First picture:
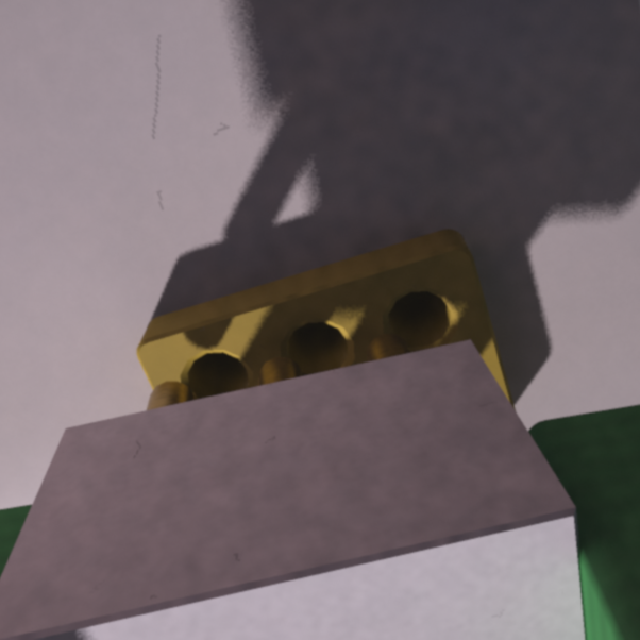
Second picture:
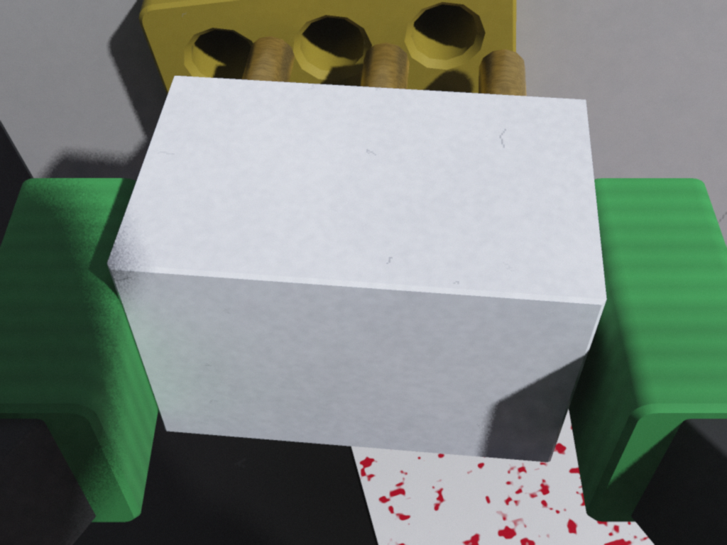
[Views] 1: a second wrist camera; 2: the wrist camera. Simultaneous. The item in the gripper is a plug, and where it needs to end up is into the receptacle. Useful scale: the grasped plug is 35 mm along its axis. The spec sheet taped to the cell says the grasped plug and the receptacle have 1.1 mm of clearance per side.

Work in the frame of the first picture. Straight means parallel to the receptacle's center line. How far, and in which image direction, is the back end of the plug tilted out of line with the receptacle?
5° to the right
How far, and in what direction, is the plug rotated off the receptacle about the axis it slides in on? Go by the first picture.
7 degrees clockwise
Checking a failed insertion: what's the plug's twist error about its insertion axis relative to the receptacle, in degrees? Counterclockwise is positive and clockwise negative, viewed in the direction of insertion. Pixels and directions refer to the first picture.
-7°
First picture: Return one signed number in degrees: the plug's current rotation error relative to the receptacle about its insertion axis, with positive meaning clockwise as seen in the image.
7
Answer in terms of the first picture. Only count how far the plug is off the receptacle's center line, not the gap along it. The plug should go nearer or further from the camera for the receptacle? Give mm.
Nearer, 1.6 mm.
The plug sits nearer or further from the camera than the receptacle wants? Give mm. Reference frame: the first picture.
Further, 1.6 mm.
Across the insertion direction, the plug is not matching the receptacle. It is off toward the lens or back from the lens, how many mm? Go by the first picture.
Back from the lens, 1.6 mm.
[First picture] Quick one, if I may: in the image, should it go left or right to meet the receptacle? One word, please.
right
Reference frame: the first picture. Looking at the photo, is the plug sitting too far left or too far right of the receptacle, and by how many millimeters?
Too far left, 4.7 mm
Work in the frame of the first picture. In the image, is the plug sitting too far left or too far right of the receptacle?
Left
